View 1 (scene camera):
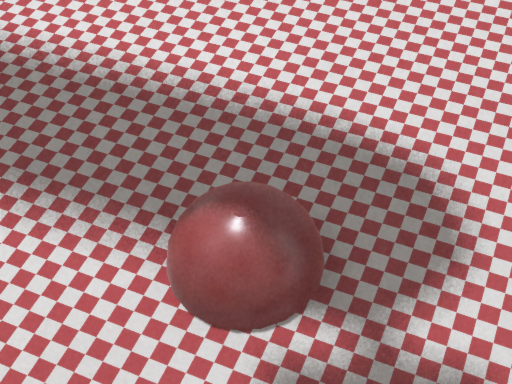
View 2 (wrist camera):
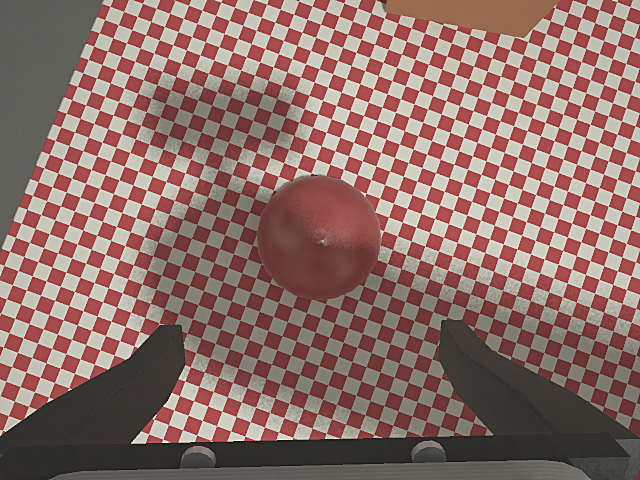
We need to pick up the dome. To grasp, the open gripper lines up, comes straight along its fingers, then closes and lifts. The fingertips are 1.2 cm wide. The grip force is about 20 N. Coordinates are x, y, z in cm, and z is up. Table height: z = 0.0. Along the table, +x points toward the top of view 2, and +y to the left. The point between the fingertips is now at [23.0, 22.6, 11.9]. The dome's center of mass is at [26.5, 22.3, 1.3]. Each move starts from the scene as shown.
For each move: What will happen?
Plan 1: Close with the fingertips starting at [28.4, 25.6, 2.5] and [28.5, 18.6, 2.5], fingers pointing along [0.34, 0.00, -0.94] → It slips out of the fingers as they lift.
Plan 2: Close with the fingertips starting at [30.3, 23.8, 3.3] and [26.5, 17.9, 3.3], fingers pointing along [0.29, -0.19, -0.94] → The fingers miss it, and close on air.
